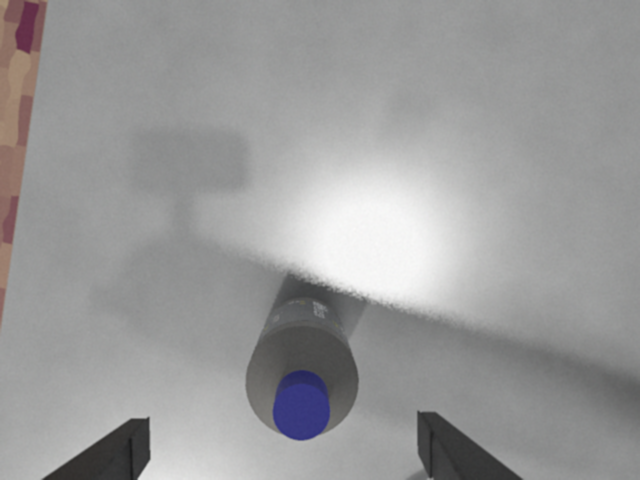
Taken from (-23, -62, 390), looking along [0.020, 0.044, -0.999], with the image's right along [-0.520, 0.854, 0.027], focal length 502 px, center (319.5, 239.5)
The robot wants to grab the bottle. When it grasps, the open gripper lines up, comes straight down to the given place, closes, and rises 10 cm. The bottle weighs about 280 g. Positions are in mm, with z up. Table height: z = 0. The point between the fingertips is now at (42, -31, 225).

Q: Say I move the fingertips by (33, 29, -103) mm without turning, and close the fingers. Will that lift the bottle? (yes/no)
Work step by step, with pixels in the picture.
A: Open fingertips: (224, 433) and (387, 429)
Their height above the table: 121 mm
Way in: clear.
The fingers overlap it by 4 mm from their tips.
They meet a corner or a slope.
That's too steep for friction to hold.
Answer: no
